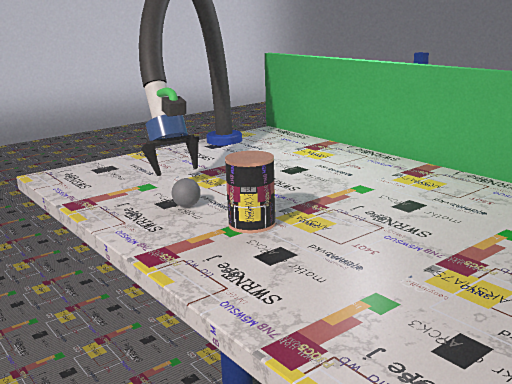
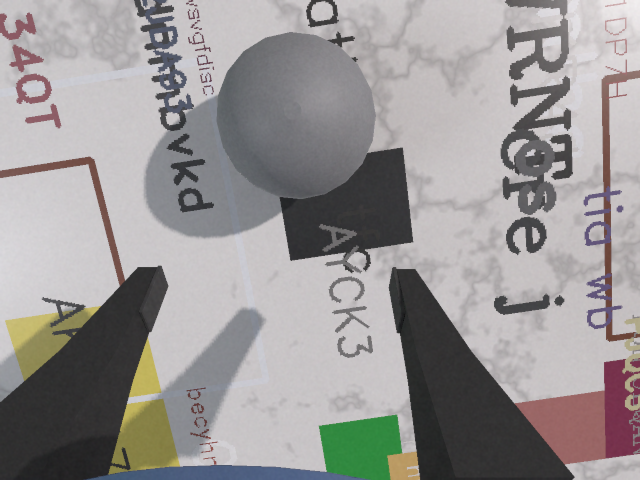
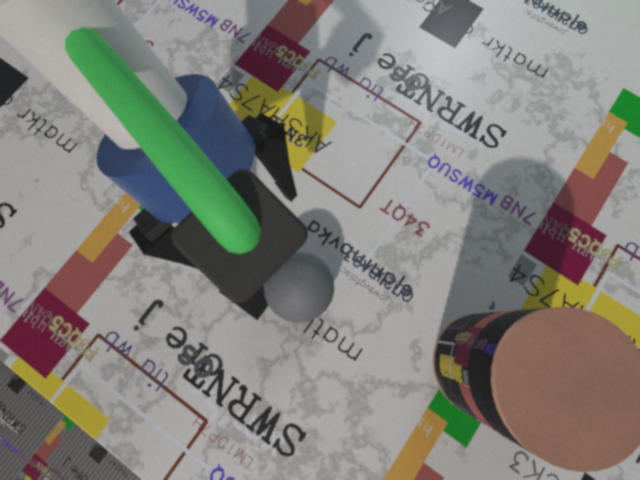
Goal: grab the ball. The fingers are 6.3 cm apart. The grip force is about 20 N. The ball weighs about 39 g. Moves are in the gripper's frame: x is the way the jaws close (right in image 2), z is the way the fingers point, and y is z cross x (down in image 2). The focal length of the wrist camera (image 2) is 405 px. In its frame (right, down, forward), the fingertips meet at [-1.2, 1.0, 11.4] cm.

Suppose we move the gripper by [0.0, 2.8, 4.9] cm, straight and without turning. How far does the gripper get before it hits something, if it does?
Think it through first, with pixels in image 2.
Path of the gripper's tip: [278, 276] to [290, 238]
Height above the table: 5.0 cm to -0.7 cm
After 4.9 cm, a finger hits the table at [367, 250].
Answer: About 4.9 cm

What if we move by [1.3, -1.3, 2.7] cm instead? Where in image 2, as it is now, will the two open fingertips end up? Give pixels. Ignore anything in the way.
[223, 183] and [426, 185]

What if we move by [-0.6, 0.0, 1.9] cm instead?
[162, 232] and [362, 234]
